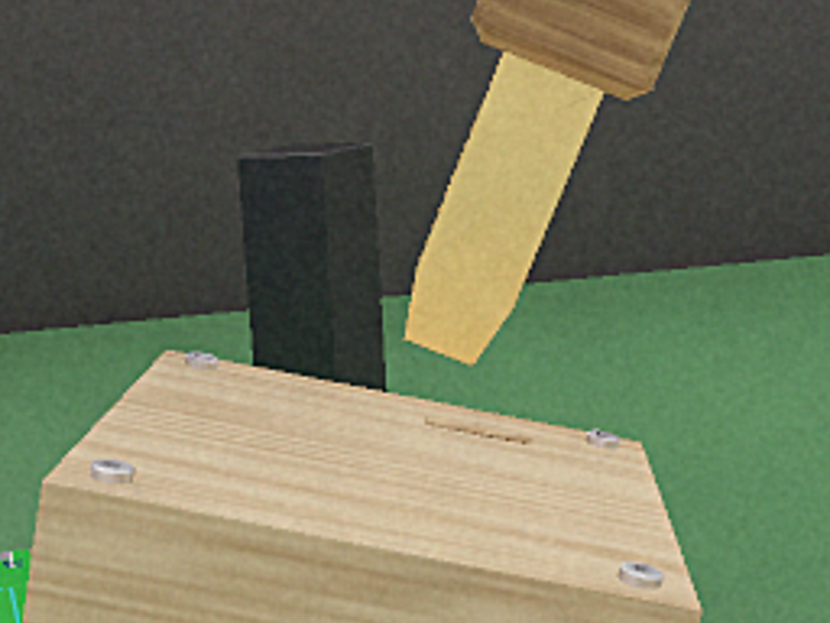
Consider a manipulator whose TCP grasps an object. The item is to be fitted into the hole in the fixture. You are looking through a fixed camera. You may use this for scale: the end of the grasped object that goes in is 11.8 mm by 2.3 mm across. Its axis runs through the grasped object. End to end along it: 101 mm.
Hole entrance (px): (478, 431)
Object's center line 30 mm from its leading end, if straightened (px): (490, 91)
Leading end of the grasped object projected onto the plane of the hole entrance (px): (419, 446)
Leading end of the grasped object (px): (438, 351)

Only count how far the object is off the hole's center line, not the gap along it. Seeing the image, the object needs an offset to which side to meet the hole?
The right

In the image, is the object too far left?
Yes

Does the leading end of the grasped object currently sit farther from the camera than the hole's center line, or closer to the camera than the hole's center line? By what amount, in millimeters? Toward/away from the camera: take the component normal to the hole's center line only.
Closer, 13.4 mm

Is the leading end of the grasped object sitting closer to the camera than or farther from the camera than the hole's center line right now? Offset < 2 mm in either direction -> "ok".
Closer

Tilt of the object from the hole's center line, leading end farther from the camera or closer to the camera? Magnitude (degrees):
Farther, 2 degrees

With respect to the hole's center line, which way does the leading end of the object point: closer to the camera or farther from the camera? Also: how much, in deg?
Farther, 2 degrees
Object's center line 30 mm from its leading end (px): (539, 106)
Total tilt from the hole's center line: 11 degrees
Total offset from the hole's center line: 15.0 mm
